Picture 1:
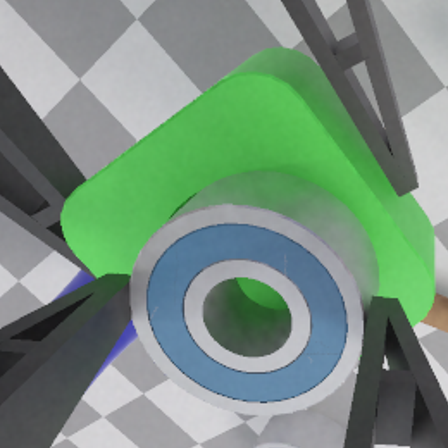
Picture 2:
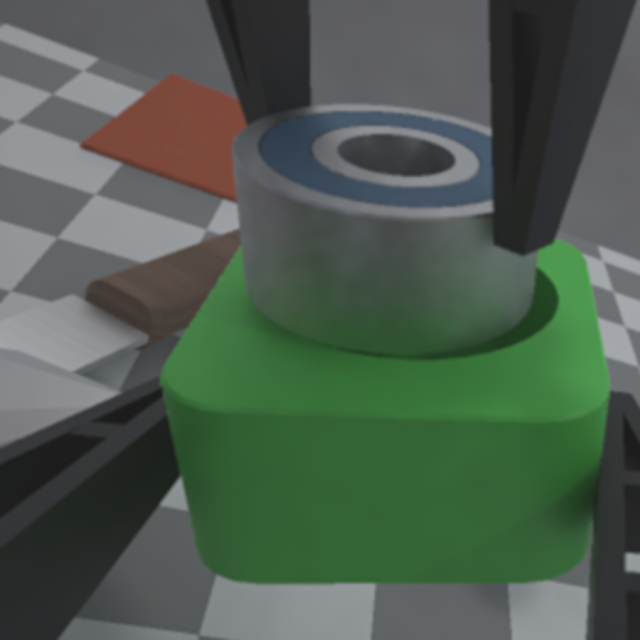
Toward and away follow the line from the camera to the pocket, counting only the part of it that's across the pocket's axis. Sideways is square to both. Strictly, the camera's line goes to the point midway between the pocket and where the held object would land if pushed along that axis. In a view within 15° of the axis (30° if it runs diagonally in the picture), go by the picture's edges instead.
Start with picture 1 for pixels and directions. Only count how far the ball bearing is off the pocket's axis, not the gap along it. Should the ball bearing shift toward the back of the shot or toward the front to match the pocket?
Toward the back
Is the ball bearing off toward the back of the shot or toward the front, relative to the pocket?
Toward the front
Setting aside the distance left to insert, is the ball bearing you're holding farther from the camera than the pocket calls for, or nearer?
Nearer
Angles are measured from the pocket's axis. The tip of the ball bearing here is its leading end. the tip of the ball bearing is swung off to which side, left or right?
right
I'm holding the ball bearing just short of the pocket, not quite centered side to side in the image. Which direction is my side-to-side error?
Rightward.
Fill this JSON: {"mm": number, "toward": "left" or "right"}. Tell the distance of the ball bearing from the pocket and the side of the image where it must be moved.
{"mm": 1.1, "toward": "left"}
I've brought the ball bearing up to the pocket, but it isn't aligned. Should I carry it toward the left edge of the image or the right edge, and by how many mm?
The left edge, 1.1 mm
